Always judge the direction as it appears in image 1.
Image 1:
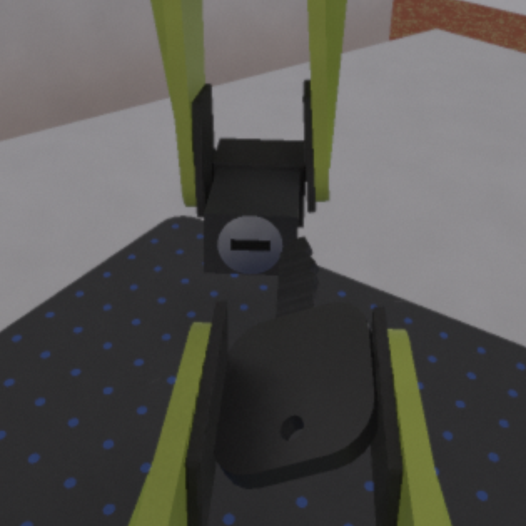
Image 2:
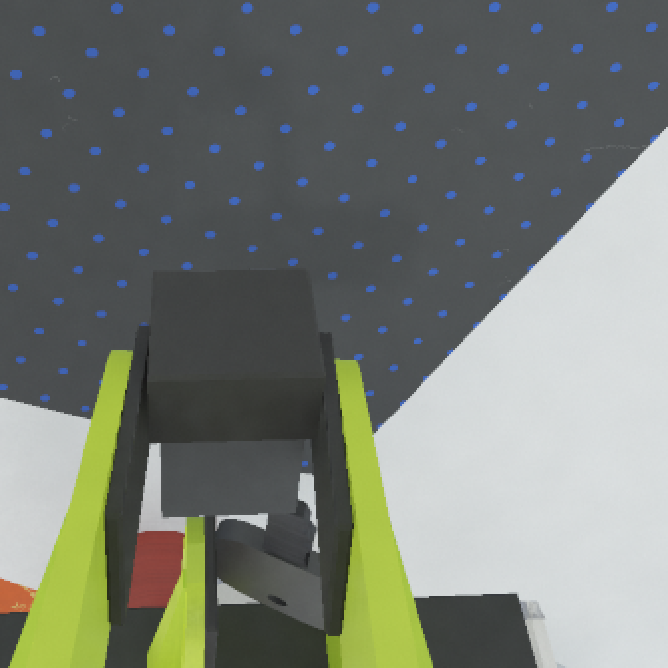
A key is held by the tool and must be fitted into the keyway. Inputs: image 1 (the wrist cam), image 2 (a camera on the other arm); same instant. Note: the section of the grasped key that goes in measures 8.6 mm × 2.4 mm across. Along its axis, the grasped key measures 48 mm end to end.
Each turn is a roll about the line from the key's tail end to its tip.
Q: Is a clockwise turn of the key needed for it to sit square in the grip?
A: Yes
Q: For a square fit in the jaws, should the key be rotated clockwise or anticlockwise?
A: Clockwise
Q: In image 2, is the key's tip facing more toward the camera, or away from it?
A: Toward
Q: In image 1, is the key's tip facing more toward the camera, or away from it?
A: Away
